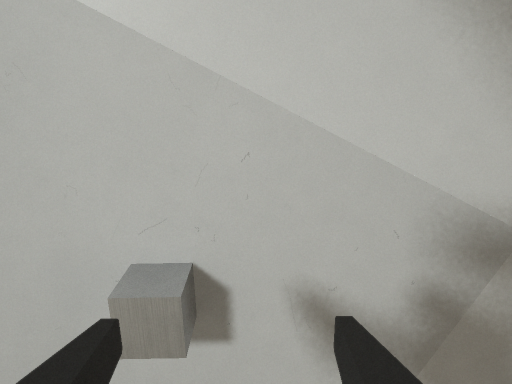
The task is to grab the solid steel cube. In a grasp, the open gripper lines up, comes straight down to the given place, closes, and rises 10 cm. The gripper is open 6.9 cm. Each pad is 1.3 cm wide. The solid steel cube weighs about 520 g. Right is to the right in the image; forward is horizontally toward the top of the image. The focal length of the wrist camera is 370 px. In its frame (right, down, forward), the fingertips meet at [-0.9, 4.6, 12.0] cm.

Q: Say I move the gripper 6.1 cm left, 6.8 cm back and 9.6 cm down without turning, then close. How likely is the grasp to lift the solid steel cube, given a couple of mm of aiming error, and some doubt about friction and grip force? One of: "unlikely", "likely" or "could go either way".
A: likely

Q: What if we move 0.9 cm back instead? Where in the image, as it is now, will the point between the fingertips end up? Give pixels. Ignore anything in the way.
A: [228, 357]

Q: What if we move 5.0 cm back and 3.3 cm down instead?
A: [235, 381]

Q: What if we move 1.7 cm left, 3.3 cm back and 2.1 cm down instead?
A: [189, 369]

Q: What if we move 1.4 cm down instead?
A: [230, 307]

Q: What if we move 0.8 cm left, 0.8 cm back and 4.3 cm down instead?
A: [217, 285]

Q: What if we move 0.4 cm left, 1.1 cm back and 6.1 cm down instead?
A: [228, 271]

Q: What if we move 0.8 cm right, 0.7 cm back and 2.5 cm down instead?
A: [253, 305]
